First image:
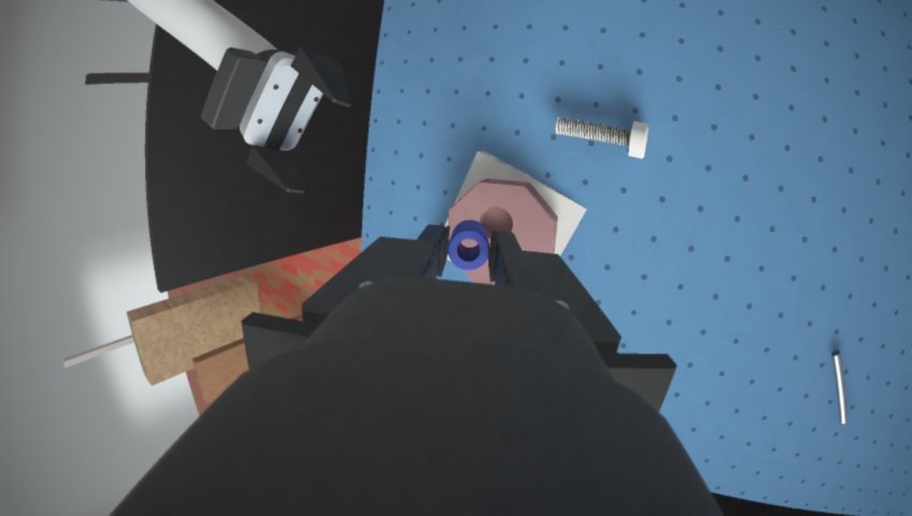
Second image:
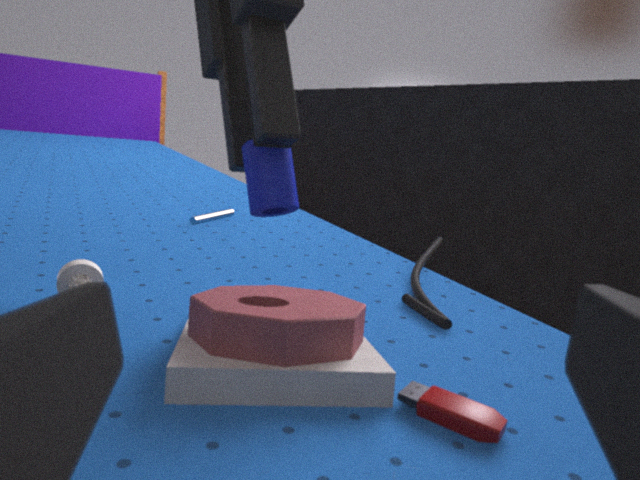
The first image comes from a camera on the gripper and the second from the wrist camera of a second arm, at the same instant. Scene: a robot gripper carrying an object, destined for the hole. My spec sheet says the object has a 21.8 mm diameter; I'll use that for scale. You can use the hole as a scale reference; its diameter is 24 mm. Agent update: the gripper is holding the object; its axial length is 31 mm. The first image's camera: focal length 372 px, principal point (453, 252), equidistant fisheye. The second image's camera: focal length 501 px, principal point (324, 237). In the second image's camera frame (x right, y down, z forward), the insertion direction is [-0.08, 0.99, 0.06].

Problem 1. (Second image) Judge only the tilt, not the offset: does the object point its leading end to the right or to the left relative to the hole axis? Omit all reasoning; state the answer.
right

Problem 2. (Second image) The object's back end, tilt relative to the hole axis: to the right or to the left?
left

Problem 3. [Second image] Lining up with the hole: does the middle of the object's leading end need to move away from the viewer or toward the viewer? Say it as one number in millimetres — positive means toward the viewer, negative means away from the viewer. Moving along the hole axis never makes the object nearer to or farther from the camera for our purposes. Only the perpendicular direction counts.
-4.3

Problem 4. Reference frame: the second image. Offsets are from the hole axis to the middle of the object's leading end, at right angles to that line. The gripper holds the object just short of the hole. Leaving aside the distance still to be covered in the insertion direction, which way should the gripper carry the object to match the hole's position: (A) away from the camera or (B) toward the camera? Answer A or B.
A

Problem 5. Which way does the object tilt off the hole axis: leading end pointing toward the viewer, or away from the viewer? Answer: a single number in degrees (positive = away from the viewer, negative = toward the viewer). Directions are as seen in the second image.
-14.6

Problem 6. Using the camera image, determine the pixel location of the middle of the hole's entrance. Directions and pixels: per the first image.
(496, 223)

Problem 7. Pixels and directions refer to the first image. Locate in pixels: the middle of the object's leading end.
(469, 237)

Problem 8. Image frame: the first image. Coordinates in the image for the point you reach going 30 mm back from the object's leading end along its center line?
(468, 250)

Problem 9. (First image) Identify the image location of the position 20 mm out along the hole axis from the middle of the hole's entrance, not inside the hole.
(487, 230)

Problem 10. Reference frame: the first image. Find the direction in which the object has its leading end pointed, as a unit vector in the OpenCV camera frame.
[0.06, -0.25, 0.97]

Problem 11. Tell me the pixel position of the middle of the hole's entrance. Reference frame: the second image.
(263, 301)

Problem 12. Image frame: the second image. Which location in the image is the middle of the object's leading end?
(274, 211)

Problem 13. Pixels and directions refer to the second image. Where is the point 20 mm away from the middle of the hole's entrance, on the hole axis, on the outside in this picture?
(266, 257)

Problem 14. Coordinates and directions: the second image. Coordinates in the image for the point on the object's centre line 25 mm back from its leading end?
(267, 157)

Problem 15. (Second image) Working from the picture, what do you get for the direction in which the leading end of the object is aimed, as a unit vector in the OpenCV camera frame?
[0.14, 0.98, -0.17]

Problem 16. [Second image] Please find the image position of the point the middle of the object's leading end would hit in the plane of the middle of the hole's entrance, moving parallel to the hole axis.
(267, 303)

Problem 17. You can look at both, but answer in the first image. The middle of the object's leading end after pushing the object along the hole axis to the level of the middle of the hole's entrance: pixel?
(489, 222)
